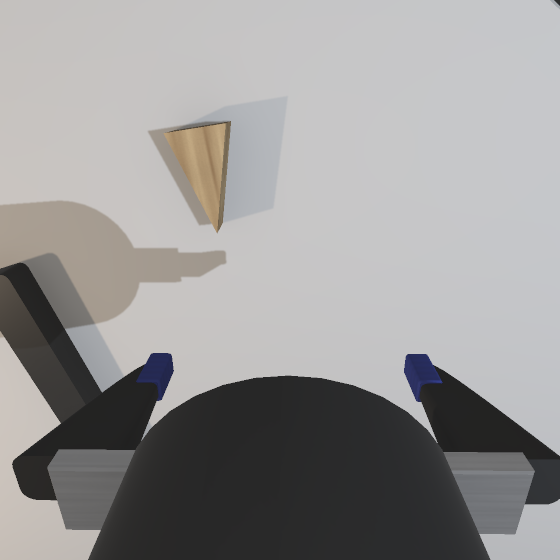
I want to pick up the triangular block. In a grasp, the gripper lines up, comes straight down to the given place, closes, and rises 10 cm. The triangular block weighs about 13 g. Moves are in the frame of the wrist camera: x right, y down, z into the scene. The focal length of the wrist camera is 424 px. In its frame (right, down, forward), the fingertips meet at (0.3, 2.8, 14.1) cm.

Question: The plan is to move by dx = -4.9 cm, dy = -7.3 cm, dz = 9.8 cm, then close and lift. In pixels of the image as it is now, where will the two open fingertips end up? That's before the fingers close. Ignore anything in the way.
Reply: (130, 199) and (266, 199)

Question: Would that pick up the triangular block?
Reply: Yes.

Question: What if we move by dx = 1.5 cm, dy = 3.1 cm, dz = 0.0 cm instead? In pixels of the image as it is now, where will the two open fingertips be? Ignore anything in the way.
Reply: (218, 454) and (449, 455)

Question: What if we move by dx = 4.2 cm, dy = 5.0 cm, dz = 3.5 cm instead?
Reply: (296, 466) and (481, 467)

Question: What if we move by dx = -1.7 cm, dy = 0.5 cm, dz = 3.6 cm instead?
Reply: (155, 357) and (339, 357)

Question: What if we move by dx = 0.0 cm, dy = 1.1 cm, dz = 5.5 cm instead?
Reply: (203, 363) and (369, 364)

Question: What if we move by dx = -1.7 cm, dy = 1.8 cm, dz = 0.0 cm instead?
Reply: (123, 417) and (354, 418)

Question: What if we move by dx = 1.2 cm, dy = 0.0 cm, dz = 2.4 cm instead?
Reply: (219, 350) and (418, 351)

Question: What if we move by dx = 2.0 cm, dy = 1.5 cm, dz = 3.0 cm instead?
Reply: (240, 384) and (431, 385)

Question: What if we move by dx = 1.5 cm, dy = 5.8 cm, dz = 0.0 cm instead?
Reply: (217, 534) and (449, 536)
